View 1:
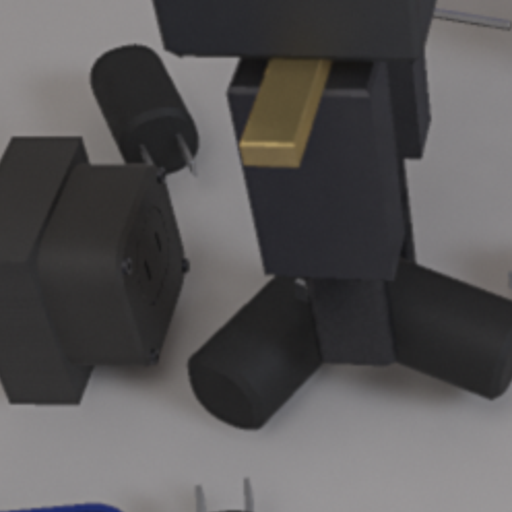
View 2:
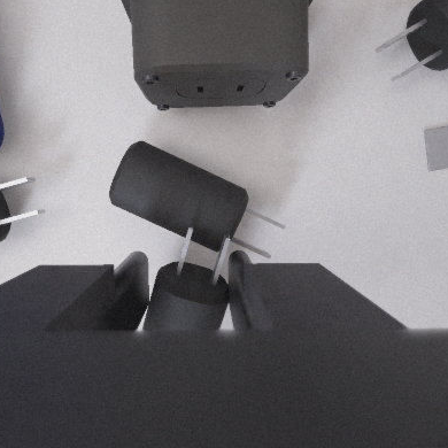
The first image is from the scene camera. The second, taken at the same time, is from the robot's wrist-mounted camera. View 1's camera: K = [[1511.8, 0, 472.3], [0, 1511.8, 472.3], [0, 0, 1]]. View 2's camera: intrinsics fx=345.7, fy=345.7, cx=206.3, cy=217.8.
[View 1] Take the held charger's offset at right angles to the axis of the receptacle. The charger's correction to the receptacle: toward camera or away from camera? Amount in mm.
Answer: Away from camera, 2.3 mm.
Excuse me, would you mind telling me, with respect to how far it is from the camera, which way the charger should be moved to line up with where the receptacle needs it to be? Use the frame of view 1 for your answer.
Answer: Farther from the camera
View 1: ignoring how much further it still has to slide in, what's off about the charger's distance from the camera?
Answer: it's too close
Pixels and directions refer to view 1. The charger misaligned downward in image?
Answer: Yes
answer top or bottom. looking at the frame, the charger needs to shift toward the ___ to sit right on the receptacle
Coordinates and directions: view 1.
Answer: top
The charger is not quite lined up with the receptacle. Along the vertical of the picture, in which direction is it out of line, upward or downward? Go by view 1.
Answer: Downward
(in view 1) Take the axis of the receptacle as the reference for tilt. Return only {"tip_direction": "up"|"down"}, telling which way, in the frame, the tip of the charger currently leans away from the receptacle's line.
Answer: {"tip_direction": "up"}
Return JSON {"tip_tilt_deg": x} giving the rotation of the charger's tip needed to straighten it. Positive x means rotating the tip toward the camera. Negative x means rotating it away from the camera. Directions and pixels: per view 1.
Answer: {"tip_tilt_deg": 7}
